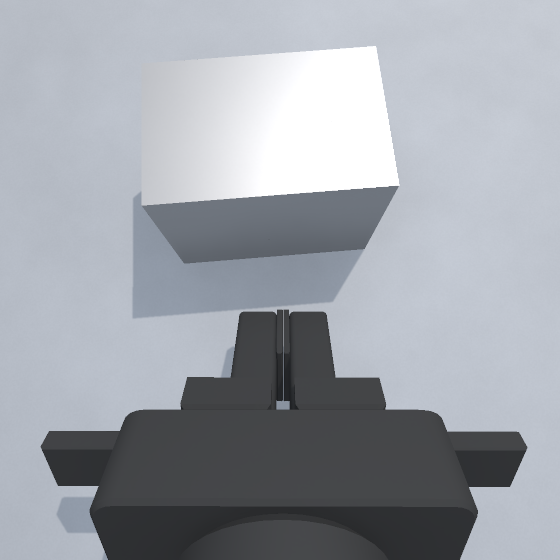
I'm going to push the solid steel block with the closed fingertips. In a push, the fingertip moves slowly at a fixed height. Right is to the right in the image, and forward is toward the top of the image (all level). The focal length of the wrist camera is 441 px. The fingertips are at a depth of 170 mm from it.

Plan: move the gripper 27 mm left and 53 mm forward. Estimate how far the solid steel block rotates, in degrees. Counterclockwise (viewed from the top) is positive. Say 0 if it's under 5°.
-23
